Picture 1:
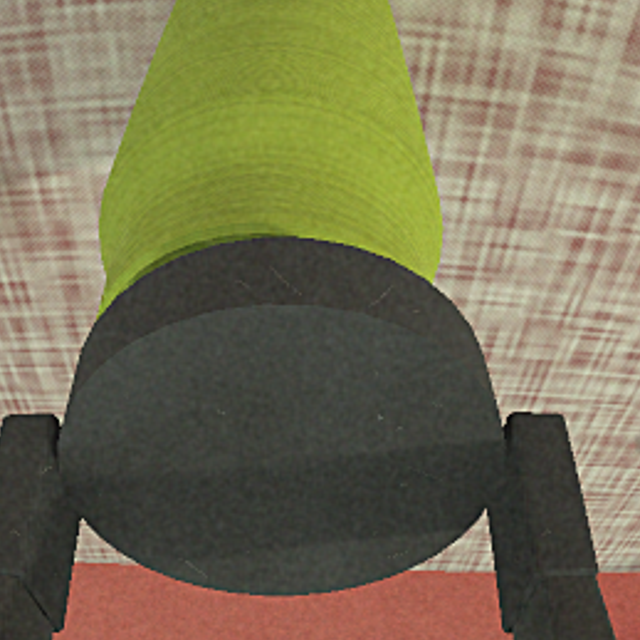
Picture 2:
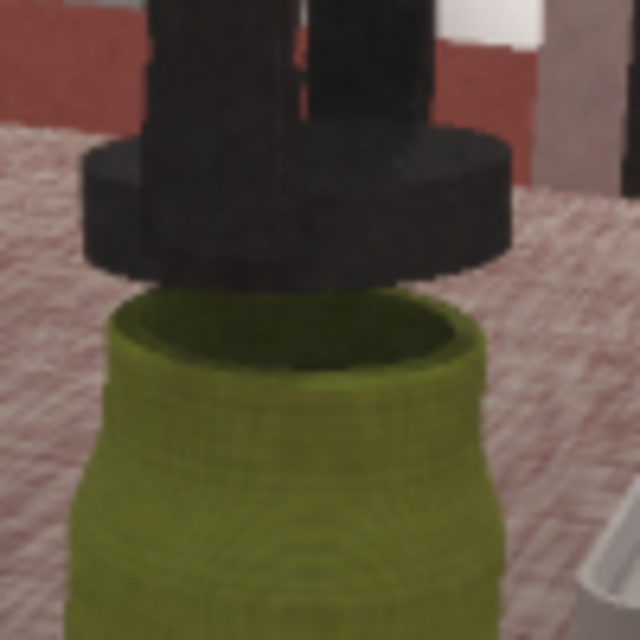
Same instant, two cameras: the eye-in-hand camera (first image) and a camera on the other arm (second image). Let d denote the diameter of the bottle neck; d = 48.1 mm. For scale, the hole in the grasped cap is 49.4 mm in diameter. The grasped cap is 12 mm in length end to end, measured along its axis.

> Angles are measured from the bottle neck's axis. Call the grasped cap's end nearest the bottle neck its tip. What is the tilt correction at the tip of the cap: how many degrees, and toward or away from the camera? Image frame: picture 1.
5° toward the camera
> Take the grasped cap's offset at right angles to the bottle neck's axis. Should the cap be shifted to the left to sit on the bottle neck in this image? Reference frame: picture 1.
Yes
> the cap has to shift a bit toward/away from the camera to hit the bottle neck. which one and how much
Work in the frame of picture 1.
away, 1 mm
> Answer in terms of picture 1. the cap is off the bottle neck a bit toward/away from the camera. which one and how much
toward, 1 mm
